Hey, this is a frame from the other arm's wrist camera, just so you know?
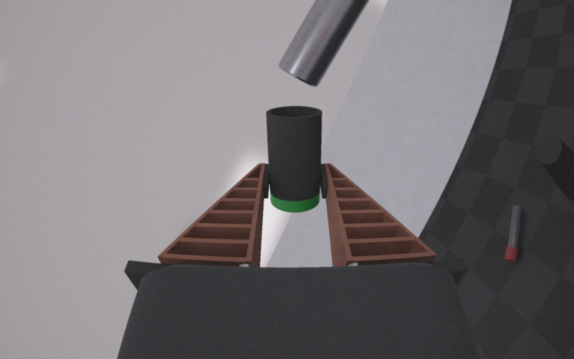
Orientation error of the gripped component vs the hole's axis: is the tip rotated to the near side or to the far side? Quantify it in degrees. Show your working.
If it were straight, the gripped component would be seen about 84° from end-on
It's seen about 86° from end-on
Its tail end leans 86 - 84 = 2° to the far side, so its tip points to the near side
Final answer: Near side, 2°

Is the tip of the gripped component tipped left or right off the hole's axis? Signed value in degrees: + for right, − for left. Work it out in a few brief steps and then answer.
Tip at (297, 77)
30 mm back along its center line: (328, 24)
If it were straight, that would be at (296, 15)
The difference has a component of 31.9 px right
At about 2.14 px/mm, that's 31.9 / 2.14 = 14.9 mm
Its tail end leans asin(14.9 / 30) = 30° that way, so its tip points left
Final answer: -30

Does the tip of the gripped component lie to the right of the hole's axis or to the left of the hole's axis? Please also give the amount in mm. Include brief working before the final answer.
Tip at (297, 77), hole at (294, 111)
Gap along the axis ≈ 16.6 mm
Pushed straight in, it lands at (297, 110)
Its miss has a component of 3.4 px right
Scale that way ≈ 2.04 px/mm
Offset = 3.4 / 2.04 = 1.7 mm
Final answer: Right, 1.7 mm

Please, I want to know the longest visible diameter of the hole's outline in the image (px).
47 px

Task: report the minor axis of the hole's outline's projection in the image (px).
10 px

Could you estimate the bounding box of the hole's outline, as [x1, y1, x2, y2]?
[270, 106, 317, 116]

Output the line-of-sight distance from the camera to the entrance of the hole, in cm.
14.3 cm

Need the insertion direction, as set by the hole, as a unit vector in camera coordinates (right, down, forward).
[0.02, 0.90, 0.44]

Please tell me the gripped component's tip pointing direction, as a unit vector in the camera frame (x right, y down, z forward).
[-0.48, 0.79, 0.38]

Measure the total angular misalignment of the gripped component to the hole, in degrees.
30°
